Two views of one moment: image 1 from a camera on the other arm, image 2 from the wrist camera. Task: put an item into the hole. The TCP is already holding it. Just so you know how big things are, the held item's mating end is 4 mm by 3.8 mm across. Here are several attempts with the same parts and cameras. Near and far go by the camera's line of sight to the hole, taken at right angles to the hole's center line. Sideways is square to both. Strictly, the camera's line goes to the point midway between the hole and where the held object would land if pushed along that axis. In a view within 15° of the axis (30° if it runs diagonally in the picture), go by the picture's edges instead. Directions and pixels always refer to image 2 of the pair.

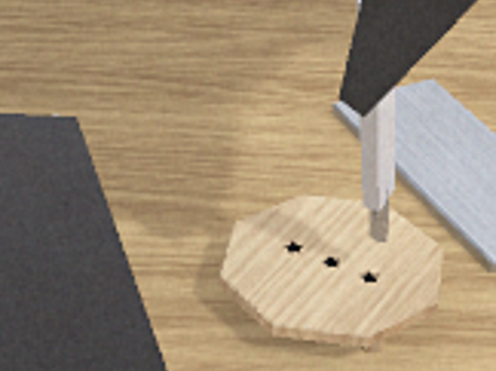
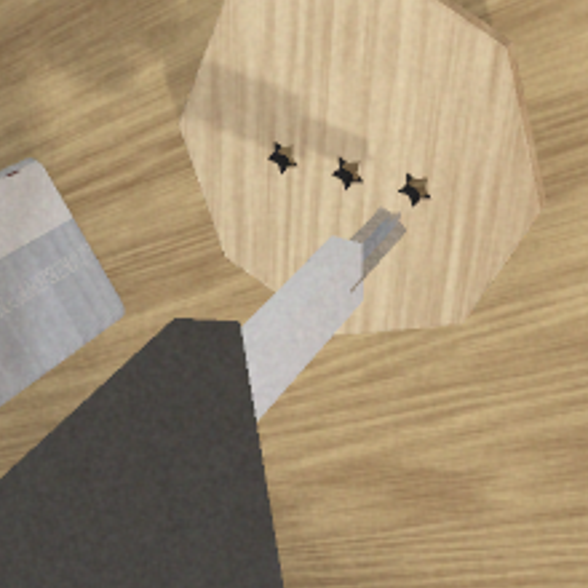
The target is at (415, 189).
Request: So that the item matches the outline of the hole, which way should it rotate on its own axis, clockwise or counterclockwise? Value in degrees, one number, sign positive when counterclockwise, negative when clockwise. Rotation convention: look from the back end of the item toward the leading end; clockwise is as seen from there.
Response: -2
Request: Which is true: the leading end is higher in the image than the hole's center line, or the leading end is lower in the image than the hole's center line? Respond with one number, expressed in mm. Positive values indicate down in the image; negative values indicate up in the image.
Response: 0.1

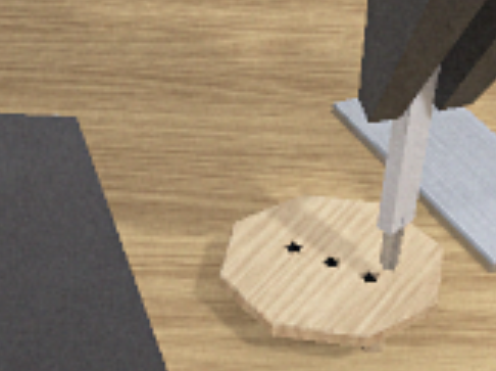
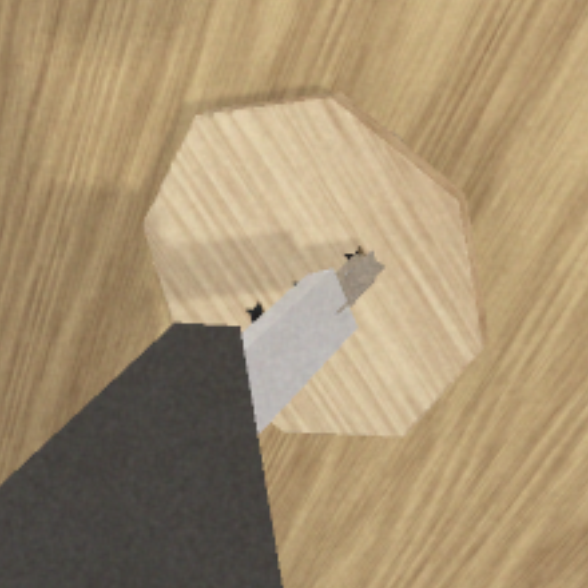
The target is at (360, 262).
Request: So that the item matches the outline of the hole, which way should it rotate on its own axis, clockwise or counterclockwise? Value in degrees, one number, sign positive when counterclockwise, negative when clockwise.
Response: 12
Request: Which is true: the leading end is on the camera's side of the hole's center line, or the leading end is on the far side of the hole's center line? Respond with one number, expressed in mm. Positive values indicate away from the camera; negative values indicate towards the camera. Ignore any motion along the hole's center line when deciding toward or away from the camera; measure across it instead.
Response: -3.8

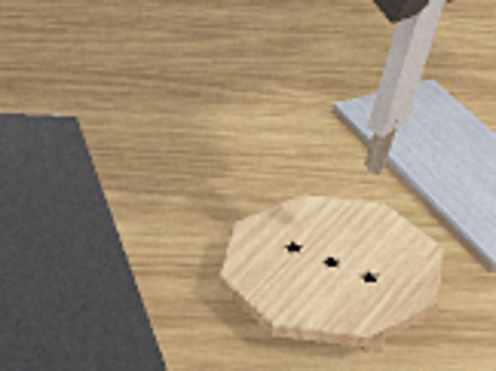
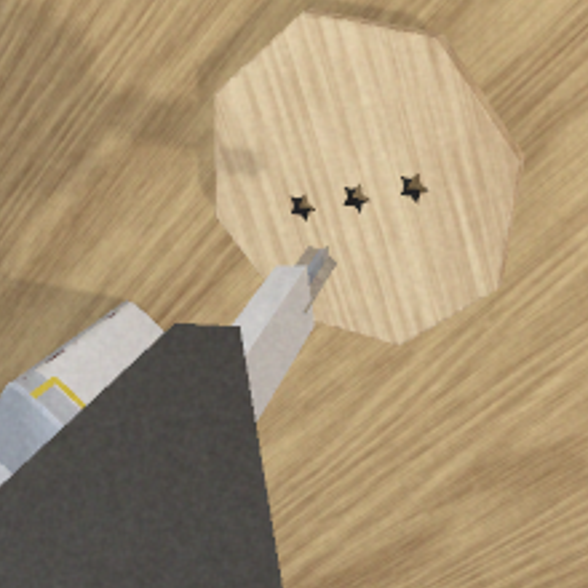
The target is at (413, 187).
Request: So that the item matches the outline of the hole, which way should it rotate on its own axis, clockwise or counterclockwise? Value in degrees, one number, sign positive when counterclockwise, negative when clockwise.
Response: 12
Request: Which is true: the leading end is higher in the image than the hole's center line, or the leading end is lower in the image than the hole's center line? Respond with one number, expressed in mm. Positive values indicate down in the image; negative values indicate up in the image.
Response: 0.6

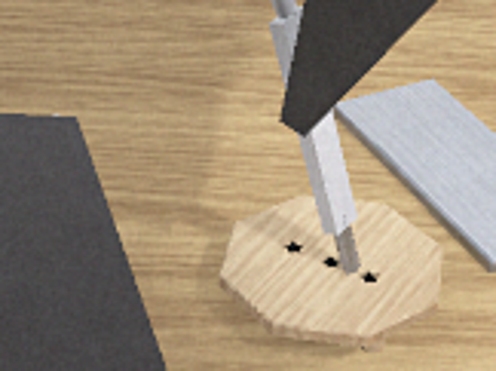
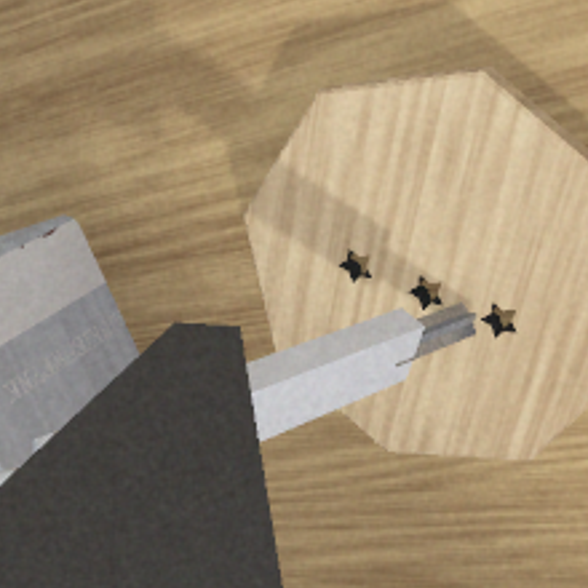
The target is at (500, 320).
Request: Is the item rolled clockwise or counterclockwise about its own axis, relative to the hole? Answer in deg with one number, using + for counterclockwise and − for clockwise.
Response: -6
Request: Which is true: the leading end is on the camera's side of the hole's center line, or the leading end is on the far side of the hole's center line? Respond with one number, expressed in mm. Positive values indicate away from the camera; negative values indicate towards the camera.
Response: 2.2
